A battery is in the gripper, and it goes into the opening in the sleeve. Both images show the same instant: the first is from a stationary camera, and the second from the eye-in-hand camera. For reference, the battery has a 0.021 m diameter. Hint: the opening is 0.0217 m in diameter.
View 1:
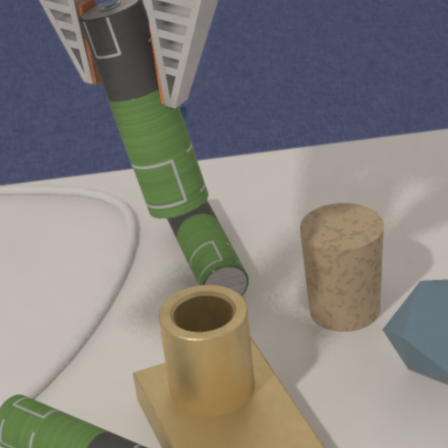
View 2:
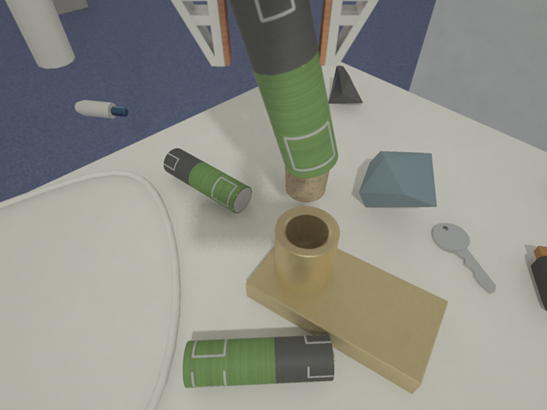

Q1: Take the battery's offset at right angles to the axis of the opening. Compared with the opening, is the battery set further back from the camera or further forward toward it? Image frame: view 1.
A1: Further forward

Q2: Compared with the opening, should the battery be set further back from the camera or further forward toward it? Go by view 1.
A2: Further back

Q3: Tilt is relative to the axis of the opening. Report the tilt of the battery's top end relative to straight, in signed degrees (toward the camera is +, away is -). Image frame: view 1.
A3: -11°

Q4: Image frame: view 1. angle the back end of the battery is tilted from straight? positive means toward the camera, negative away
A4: -11°

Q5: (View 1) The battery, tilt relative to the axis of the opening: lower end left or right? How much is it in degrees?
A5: Right, 11 deg

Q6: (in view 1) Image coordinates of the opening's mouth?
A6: (202, 311)

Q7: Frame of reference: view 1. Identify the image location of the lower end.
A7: (179, 204)

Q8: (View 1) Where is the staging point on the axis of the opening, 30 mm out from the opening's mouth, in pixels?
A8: (194, 243)

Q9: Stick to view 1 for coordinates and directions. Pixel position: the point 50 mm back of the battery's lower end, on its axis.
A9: (130, 66)

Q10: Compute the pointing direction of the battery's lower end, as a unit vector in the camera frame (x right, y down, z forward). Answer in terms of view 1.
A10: [0.28, 0.86, 0.43]

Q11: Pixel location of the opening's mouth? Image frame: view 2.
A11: (307, 229)

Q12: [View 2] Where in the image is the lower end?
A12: (311, 160)

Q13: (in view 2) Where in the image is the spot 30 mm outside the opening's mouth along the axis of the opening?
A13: (311, 185)

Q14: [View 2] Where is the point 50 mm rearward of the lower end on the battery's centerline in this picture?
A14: (277, 32)

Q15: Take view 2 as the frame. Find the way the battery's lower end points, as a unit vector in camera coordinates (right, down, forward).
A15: [0.27, 0.66, 0.70]

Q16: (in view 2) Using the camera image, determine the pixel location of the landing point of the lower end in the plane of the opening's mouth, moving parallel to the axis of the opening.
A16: (304, 234)

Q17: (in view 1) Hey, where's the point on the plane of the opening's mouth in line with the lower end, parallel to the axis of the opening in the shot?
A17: (193, 314)
